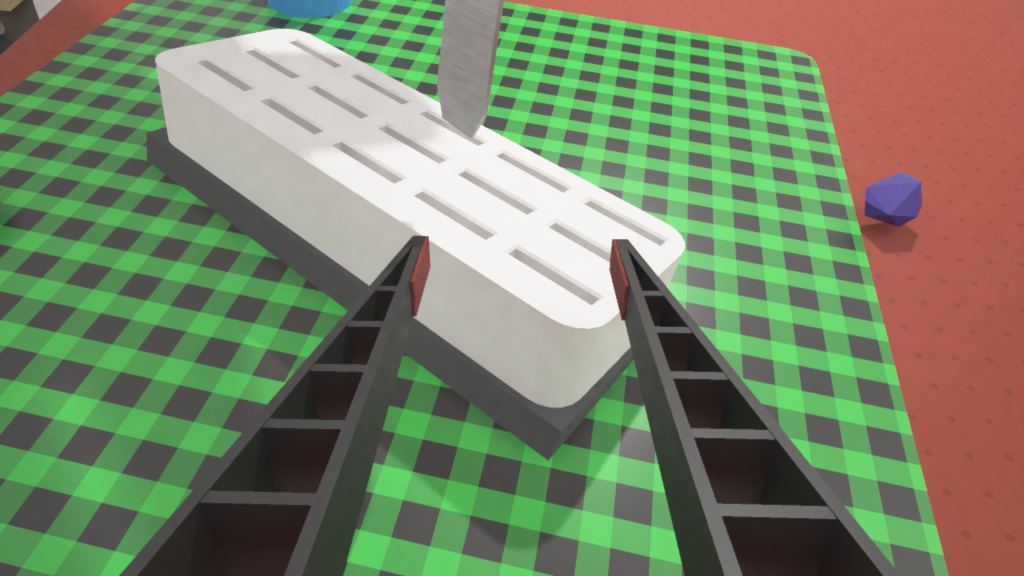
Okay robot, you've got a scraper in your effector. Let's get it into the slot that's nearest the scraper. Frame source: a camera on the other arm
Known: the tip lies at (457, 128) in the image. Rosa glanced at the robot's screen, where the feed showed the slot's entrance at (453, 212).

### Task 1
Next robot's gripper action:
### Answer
Tilt the scraper's tail end 9.1 deg to the near side, pivoting on its tip. Twist it 21.5 deg counterclockwise, as seen from its tail end. Shift the scraper 2.3 mm right and 1.5 mm to the near side. Then guide it straight in.
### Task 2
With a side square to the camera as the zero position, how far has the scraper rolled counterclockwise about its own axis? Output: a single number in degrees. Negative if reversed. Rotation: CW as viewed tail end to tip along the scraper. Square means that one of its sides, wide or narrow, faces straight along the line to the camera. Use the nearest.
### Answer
30.8
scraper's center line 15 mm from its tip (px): (464, 72)
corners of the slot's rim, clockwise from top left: (413, 193), (422, 189), (494, 232), (485, 238)
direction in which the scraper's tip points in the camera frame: [-0.16, 0.85, 0.50]
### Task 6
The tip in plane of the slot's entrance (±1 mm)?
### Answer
no
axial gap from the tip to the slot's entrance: 26.4 mm
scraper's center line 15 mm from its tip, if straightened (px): (464, 75)
